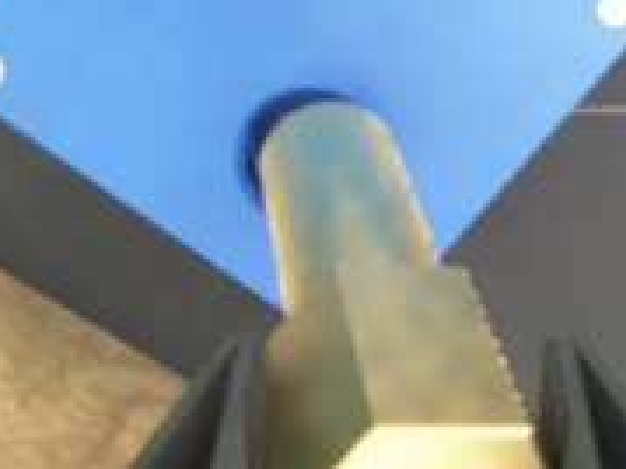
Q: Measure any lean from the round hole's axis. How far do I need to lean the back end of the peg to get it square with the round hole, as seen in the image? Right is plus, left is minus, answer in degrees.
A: -12°

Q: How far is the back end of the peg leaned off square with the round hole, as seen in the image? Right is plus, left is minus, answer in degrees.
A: 12°

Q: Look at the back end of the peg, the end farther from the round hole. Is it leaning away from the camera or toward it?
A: Away

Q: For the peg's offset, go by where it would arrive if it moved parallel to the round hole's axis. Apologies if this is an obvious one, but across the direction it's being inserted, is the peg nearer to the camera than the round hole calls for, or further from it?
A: nearer

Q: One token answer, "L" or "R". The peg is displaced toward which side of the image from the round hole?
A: R

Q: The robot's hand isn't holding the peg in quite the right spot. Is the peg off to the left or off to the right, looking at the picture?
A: It's off to the right.

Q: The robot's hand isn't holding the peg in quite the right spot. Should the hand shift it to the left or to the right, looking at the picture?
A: It should shift it to the left.
